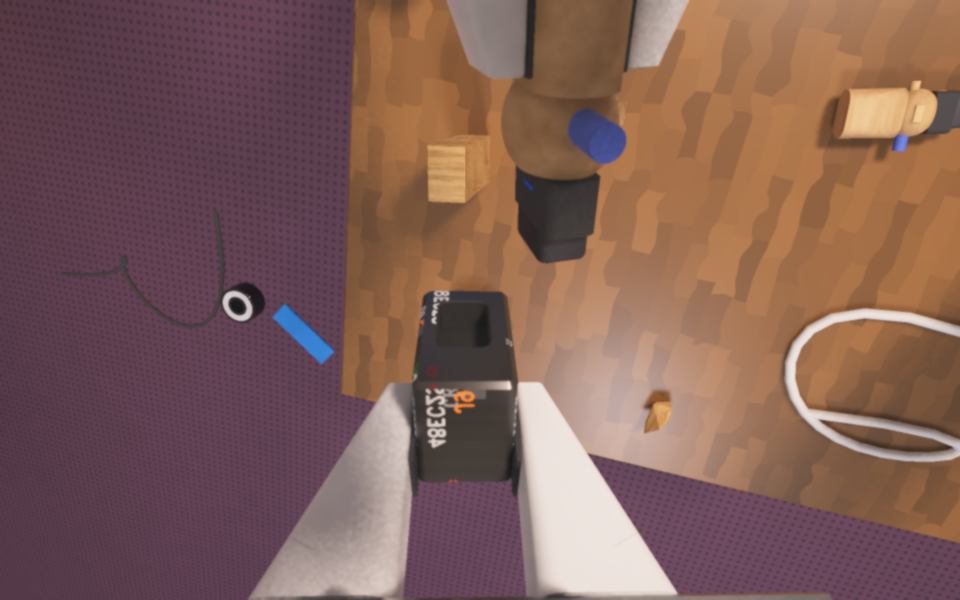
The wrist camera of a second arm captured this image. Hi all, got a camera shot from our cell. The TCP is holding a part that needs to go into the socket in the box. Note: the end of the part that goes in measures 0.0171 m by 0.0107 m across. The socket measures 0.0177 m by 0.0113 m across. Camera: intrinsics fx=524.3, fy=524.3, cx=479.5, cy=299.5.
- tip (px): (549, 243)
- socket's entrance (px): (463, 322)
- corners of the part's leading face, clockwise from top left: (516, 230), (558, 225), (586, 258), (540, 264)
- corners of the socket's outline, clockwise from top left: (439, 301), (487, 301), (490, 346), (435, 346)
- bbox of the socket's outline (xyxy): [435, 301, 490, 346]
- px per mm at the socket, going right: 4.5
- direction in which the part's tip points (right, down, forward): [0.01, 0.83, 0.56]
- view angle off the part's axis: 62.4°
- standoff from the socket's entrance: 16 mm
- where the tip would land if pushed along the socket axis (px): (544, 304)

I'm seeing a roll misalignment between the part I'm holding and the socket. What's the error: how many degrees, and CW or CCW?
12.5° CCW

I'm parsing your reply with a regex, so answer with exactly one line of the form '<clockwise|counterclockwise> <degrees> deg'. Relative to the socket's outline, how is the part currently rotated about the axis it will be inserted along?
counterclockwise 12.5 deg

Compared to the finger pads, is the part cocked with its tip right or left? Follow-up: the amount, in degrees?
0.0°

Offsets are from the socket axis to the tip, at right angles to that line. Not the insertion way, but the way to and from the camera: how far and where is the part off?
9 mm too far from the camera

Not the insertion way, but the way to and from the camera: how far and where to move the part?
9 mm closer to the camera

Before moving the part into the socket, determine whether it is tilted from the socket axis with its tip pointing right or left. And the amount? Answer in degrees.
right, 1.4°

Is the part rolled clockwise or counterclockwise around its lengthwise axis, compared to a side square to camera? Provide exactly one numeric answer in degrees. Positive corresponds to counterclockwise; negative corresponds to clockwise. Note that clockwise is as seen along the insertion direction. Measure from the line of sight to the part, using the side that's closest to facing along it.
22.0

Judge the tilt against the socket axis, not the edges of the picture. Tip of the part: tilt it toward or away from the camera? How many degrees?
Toward, 2.3°
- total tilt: 2.6°
